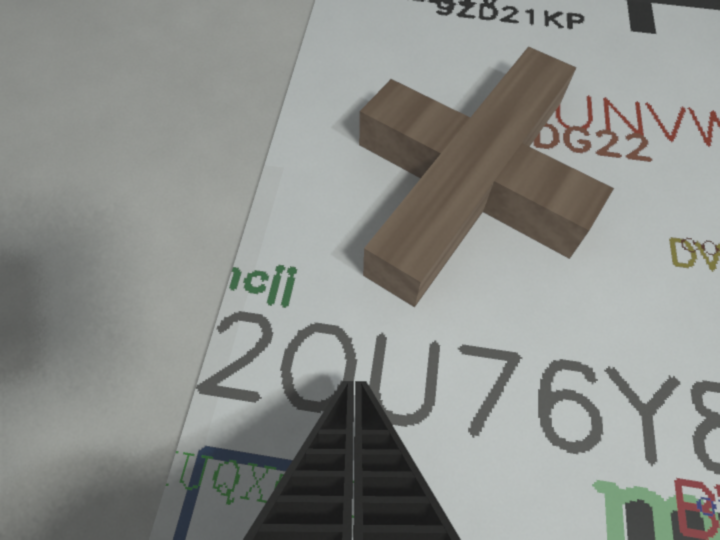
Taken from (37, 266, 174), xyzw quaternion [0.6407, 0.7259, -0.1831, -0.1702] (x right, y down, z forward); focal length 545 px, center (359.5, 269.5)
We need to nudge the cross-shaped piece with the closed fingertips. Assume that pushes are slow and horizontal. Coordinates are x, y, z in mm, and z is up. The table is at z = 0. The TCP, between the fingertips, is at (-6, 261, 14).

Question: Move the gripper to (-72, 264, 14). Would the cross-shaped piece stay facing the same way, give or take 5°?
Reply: No
